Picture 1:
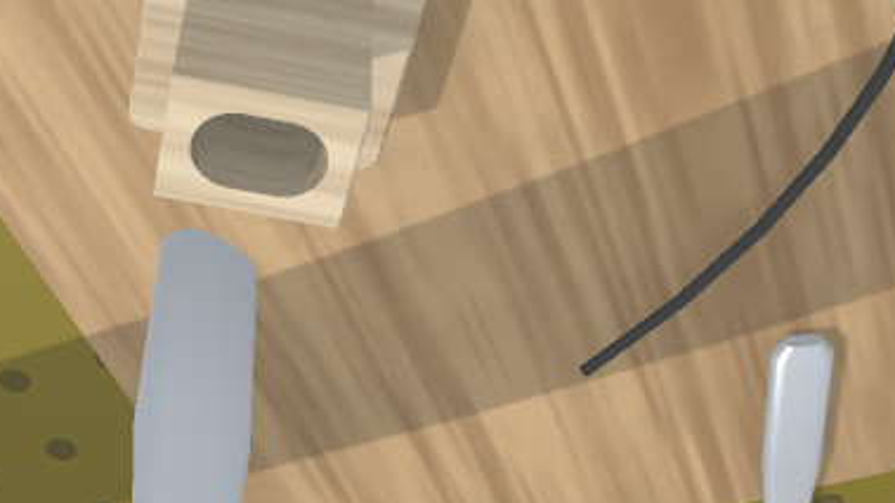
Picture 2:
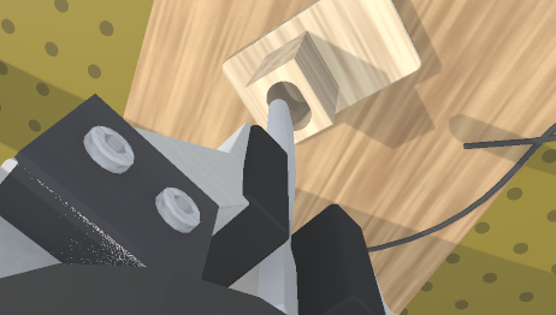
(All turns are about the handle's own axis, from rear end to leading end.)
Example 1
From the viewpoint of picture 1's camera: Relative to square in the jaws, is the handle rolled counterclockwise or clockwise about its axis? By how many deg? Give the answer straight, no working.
Clockwise, 29°
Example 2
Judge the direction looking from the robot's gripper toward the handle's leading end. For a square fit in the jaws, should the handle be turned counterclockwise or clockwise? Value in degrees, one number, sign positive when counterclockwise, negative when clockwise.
29
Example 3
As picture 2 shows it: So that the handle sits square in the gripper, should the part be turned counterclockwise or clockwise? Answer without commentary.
Counterclockwise
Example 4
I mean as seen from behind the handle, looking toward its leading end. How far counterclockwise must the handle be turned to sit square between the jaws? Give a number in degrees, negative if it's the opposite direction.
29
